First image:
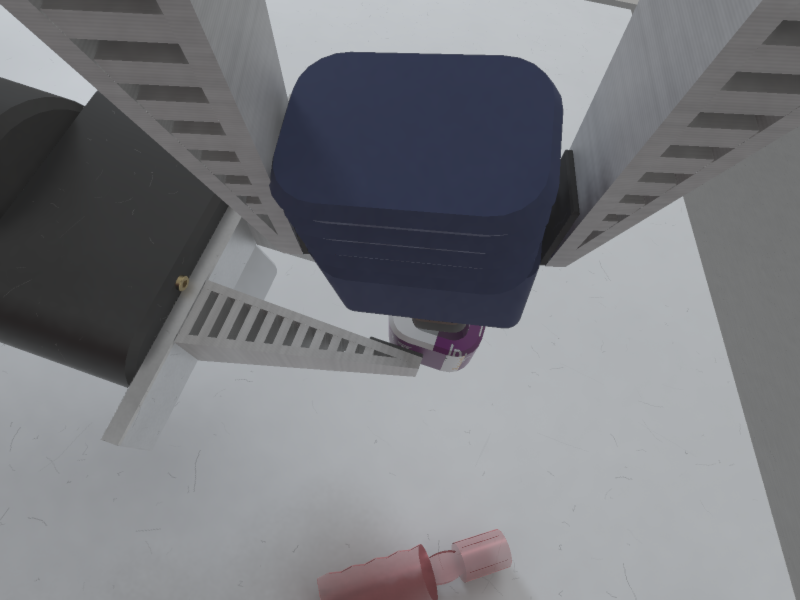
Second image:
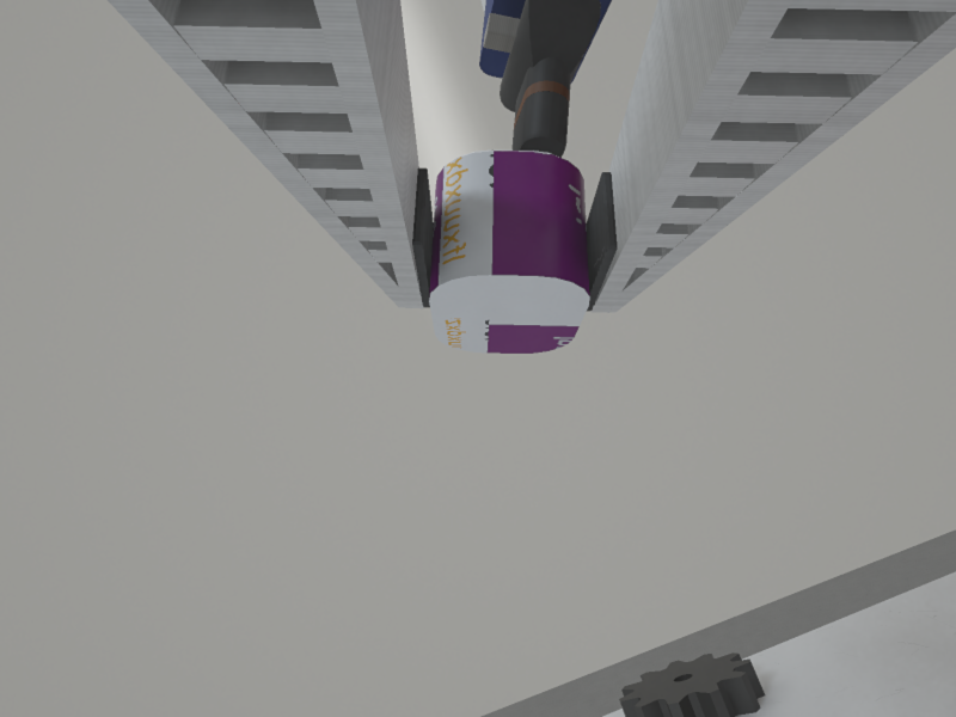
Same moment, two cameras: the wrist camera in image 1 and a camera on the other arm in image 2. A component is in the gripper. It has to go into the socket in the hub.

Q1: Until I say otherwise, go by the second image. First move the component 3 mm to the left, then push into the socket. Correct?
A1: Not yet. Tilt the component's rear end 5 deg to the left and 7 deg further from the camera, pivoting on its leading end. Roll it 9 deg clockwise, as seen from its rear end. Then make that move, and push it straight in.
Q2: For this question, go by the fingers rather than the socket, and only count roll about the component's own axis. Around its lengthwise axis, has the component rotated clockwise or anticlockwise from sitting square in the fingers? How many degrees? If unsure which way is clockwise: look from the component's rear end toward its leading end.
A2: Clockwise, 6 deg
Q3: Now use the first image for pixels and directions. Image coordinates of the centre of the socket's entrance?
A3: (440, 320)
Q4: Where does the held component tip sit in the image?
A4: (439, 318)
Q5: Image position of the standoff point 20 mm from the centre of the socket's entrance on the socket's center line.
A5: (447, 296)
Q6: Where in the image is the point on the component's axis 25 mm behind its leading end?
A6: (434, 286)
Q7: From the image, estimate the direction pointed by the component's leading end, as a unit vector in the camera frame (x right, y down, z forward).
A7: [0.12, 0.34, 0.93]
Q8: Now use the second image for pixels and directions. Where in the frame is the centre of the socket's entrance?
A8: (519, 209)
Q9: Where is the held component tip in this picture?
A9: (536, 162)
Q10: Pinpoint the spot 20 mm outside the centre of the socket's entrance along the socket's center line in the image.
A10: (519, 113)
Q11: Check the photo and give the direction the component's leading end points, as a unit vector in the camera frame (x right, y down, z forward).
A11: [-0.09, 0.97, -0.21]
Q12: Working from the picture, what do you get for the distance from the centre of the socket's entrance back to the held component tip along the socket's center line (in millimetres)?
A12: 9 mm
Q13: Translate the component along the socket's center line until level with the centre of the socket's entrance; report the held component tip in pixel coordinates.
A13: (537, 208)
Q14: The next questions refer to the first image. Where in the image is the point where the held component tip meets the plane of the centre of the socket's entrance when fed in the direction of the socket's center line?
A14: (436, 329)
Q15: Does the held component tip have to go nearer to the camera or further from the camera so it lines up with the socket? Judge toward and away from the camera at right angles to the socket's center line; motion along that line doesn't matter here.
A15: Further
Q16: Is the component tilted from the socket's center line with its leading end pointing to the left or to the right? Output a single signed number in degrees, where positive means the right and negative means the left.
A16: +7
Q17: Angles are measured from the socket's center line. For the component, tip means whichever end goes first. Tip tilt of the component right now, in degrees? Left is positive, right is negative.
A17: -7°
